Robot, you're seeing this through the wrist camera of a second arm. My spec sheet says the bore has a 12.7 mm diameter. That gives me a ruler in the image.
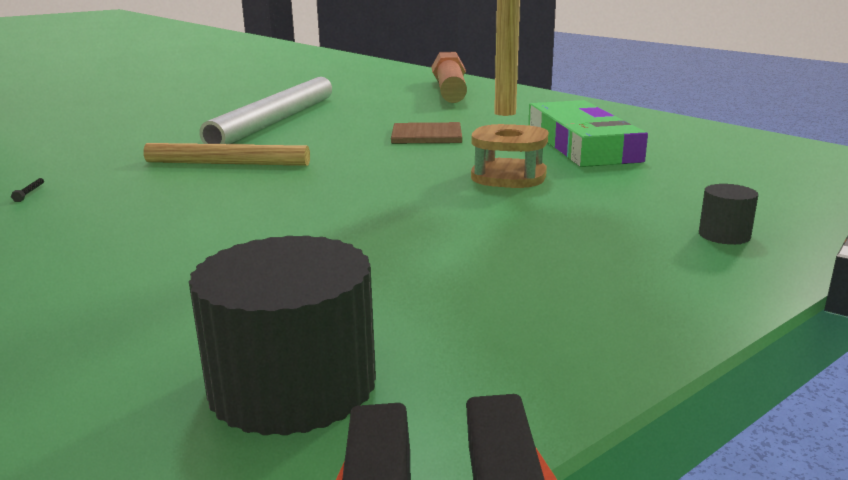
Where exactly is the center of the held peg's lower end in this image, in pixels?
(505, 113)

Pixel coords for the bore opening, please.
(508, 132)

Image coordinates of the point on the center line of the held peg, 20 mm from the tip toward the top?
(506, 69)

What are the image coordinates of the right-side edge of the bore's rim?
(522, 132)

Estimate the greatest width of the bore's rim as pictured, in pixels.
28

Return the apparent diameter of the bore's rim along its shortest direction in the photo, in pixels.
7

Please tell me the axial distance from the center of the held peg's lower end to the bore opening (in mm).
8

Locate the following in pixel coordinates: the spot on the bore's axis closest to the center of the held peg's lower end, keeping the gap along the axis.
(509, 115)

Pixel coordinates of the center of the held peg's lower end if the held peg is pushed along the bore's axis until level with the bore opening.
(504, 130)

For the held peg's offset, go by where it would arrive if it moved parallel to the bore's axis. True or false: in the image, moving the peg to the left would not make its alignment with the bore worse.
False

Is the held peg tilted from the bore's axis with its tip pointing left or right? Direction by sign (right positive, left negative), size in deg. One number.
0

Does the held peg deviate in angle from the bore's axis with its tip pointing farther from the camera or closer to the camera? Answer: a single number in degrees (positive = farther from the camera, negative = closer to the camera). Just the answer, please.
0

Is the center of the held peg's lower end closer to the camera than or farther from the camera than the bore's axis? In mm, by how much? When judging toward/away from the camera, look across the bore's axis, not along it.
4 mm farther
